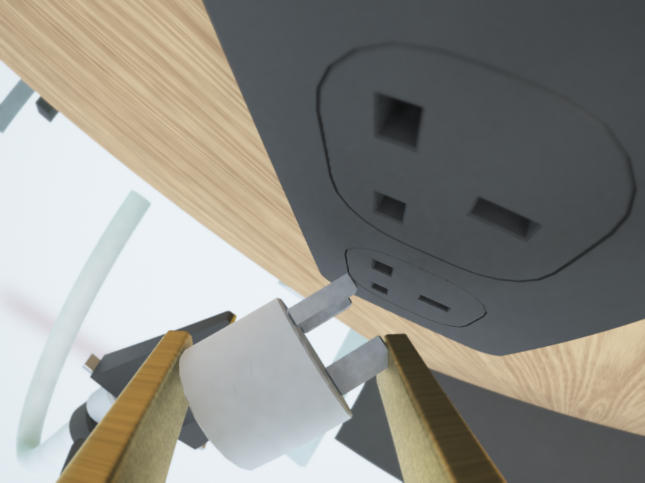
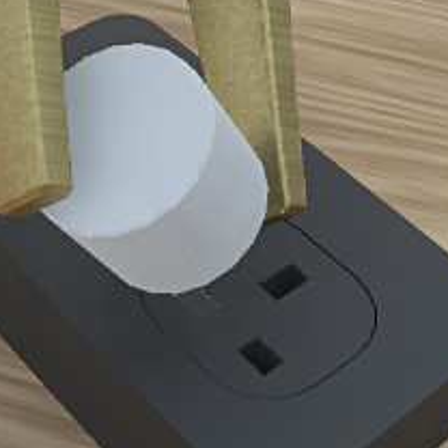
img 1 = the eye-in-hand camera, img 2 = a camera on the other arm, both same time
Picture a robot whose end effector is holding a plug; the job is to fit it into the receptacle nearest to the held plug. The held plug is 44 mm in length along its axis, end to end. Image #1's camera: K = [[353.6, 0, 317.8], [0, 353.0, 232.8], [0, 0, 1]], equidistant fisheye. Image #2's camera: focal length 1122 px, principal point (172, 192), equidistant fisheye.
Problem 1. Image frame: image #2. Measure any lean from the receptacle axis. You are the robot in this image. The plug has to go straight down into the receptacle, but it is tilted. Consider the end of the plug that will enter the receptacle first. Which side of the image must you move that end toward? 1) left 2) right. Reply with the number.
1

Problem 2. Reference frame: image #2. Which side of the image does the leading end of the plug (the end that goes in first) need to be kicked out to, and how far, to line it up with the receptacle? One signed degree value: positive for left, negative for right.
22°

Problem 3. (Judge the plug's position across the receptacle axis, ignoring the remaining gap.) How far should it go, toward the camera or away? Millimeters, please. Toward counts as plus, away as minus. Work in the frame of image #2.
+3 mm

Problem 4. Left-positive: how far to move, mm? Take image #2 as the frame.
-12 mm

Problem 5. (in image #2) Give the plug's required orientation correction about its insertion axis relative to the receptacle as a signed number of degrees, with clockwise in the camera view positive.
-6°

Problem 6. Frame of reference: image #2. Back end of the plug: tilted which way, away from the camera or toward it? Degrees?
Toward the camera, 22°

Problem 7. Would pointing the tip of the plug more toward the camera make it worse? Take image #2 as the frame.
No

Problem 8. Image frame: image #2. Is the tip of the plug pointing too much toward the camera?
No
